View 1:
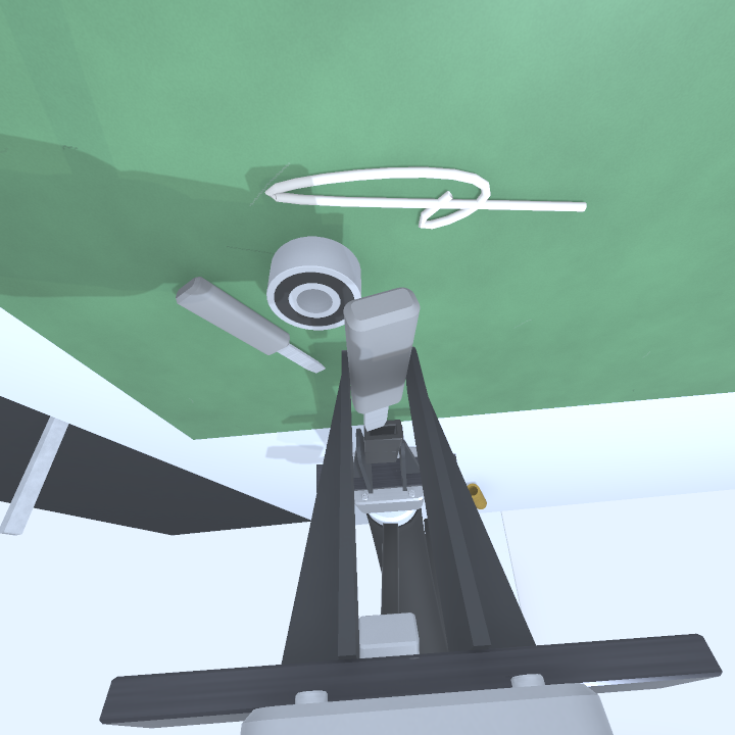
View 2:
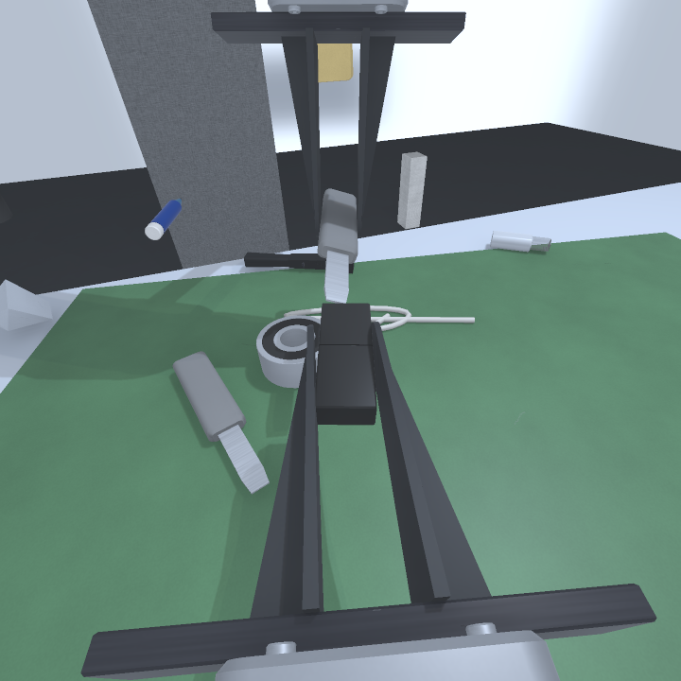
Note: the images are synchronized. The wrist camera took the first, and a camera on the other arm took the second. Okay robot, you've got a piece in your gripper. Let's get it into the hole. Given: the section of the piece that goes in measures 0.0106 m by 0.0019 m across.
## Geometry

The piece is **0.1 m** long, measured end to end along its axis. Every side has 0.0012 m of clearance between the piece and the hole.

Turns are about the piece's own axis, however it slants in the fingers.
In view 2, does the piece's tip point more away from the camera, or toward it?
toward
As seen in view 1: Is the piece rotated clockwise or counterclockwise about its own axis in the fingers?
counterclockwise
